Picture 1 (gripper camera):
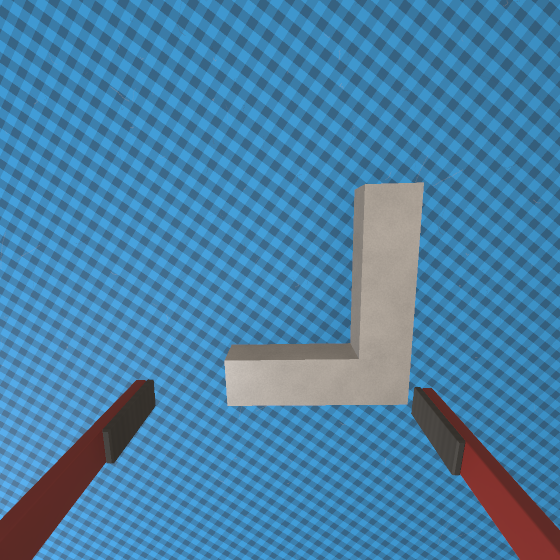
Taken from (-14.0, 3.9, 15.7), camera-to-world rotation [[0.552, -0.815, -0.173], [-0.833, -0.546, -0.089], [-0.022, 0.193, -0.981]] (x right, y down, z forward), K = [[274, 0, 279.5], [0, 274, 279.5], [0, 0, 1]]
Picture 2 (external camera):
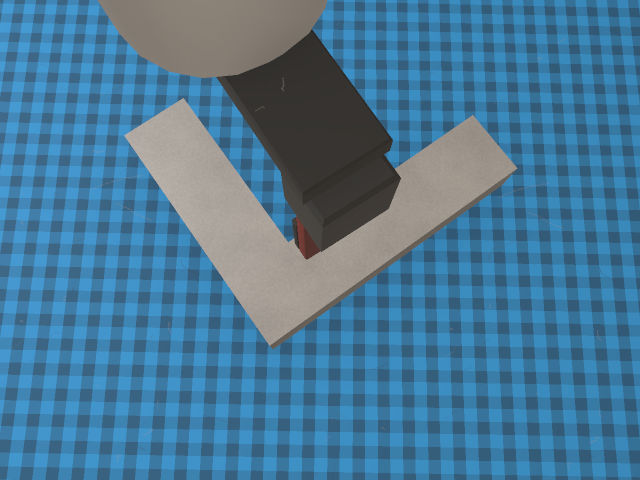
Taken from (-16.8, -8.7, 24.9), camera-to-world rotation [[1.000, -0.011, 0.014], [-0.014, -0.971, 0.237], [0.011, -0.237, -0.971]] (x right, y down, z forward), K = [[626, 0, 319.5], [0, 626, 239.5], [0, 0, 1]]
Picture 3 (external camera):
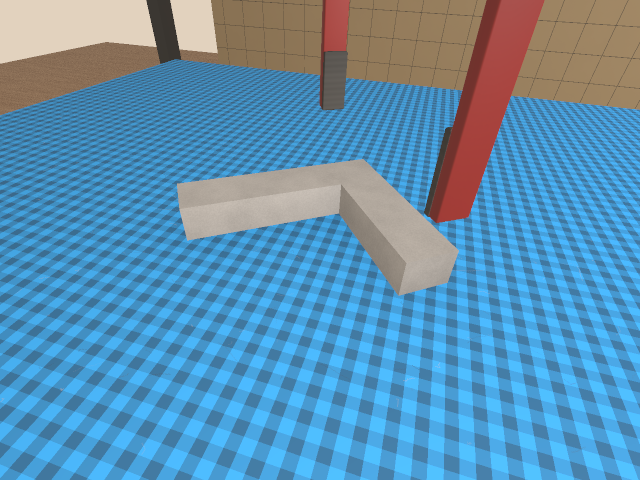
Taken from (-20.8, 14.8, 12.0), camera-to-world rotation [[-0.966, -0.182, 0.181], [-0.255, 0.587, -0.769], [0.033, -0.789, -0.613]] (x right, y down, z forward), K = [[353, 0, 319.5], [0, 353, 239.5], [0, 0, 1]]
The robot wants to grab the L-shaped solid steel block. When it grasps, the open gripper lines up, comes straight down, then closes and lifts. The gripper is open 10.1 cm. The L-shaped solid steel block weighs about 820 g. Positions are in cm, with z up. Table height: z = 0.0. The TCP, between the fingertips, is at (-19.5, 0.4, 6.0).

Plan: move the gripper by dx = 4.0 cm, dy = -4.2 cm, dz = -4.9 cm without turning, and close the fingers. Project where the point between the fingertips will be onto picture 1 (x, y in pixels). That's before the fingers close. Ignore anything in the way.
(385, 327)

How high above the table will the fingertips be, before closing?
1.1 cm

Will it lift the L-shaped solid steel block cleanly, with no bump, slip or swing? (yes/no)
yes

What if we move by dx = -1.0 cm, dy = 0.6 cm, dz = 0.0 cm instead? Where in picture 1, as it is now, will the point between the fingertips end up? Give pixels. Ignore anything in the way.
(256, 407)

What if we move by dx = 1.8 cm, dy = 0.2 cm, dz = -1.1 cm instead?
(302, 346)
